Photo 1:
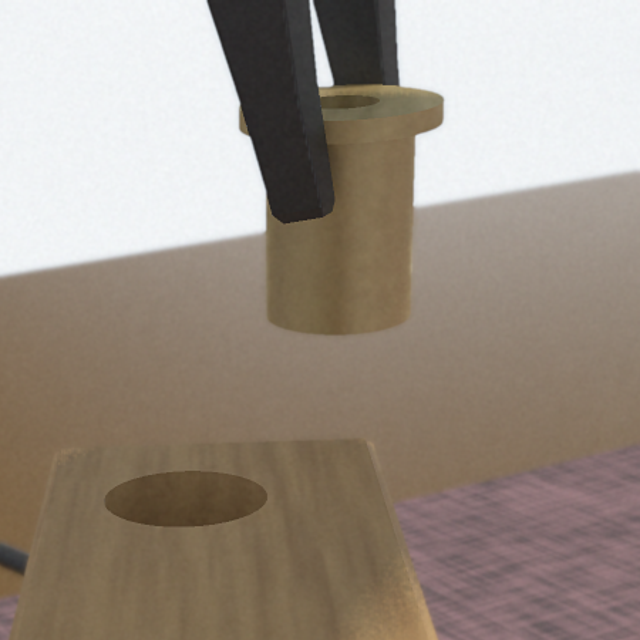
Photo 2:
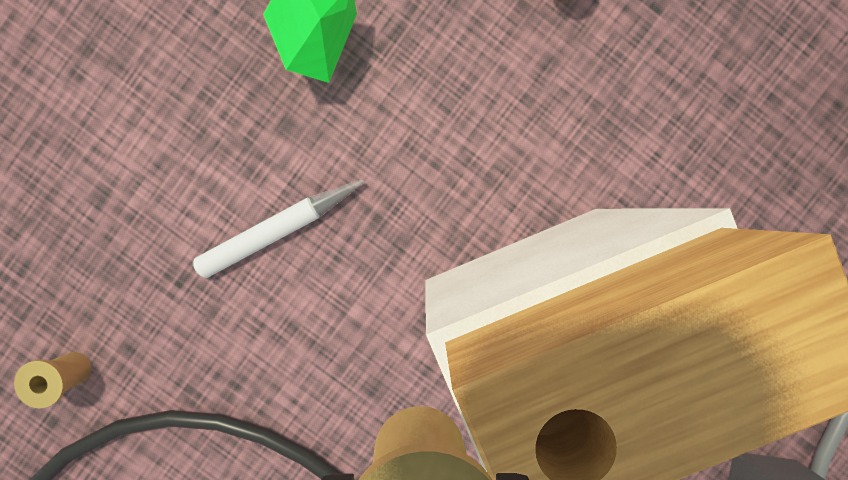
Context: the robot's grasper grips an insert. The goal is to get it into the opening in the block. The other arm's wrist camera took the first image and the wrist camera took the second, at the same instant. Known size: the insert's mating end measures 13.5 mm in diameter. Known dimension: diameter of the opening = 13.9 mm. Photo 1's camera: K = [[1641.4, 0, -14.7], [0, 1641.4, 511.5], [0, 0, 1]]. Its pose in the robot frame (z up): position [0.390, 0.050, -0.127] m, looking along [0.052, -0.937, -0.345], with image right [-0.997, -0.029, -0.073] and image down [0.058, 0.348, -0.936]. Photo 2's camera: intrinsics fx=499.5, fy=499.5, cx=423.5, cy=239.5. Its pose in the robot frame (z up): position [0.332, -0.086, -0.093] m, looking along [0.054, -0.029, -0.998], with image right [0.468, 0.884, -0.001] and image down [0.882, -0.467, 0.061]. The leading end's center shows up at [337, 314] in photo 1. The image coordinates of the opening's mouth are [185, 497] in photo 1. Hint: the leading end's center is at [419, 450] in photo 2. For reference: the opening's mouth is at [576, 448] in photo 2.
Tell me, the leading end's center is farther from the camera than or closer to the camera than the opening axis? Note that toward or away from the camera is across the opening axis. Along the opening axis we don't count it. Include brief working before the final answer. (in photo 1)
Photo 1: leading end at [337, 314], opening at [185, 497]
Photo 2: leading end at [419, 450], opening at [576, 448]
Let g be the gap along the axis, d the offset away from photo 1's camera, and s the offset to the right in photo 1
s ≈ 13.7 mm
In photo 1 it looks 17.0 mm out along the axis: 0.94 g + 0.34 d - 0.02 s = 17.0
In photo 2 it looks -20.0 mm across the axis (right is positive): -0.98 d + 0.2 s = -20.0
Solving: g = 10.0 mm, d = 23.2 mm
=> Farther
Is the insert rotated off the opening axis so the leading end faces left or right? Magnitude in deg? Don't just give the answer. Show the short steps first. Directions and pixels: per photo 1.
Leading end at [337, 314]
10 mm back along its center line: [338, 209]
If it were straight, that would be at [337, 208]
The difference has a component of 0.9 px right
At about 11.03 px/mm, that's 0.9 / 11.03 = 0.1 mm
Its tail end leans asin(0.1 / 10) = 1° that way, so its leading end points left
=> 1° left
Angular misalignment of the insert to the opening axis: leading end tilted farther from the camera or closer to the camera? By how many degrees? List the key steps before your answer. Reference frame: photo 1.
If it were straight, the insert would be seen about 76° from end-on
It's seen about 73° from end-on
Its tail end leans 76 - 73 = 3° closer to the camera, so its leading end points farther from the camera
=> 3° farther
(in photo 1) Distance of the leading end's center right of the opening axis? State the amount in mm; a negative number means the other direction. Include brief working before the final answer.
Leading end at [337, 314], opening at [185, 497]
Gap along the axis ≈ 9.8 mm
Pushed straight in, it lands at [337, 413]
Its miss has a component of 152.8 px right
Scale that way ≈ 11.13 px/mm
Offset = 152.8 / 11.13 = 13.7 mm
=> 13.7
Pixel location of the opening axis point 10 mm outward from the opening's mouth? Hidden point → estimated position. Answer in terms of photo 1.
[181, 385]
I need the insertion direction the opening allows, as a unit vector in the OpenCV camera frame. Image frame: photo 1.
[0.07, 0.94, 0.35]
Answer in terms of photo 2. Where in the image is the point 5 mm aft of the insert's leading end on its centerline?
[420, 466]
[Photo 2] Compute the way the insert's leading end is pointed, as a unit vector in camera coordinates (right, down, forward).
[-0.04, -0.04, 1.00]
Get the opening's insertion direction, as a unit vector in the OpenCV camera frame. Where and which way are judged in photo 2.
[0.00, -0.06, 1.00]
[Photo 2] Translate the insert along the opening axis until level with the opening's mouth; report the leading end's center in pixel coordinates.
[419, 422]
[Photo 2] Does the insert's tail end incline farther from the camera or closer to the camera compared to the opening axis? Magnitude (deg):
1° closer
